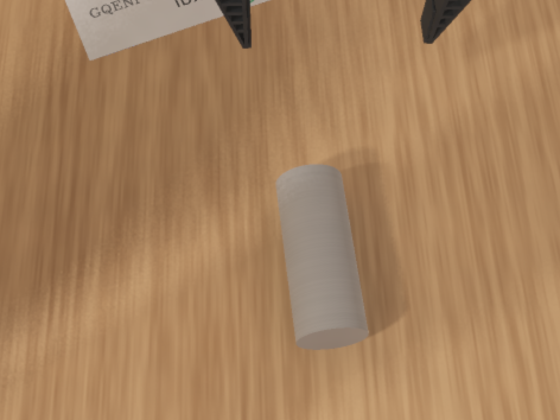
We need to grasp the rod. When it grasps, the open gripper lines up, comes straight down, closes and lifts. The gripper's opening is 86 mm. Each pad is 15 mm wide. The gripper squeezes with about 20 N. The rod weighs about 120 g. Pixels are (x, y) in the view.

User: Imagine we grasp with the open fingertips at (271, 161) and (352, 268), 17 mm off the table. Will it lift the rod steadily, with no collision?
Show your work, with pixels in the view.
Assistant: Way in: a finger hits the rod at (345, 262).
Answer: No.
